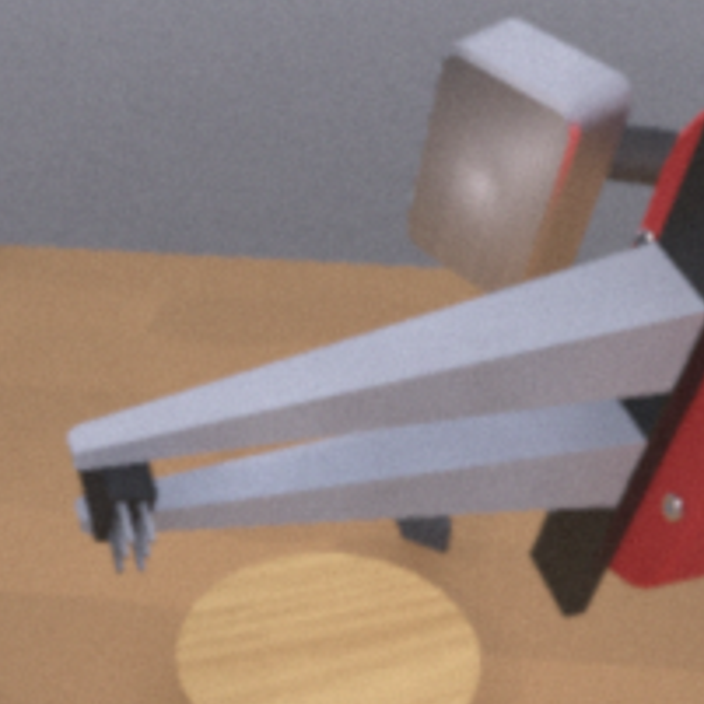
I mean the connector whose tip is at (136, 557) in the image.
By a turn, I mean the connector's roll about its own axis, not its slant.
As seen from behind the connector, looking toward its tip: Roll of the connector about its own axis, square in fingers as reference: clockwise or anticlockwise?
Anticlockwise

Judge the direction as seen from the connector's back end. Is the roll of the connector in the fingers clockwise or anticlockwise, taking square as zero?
Anticlockwise

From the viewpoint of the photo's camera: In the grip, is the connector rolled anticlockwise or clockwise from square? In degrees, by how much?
Clockwise, 14.5 degrees
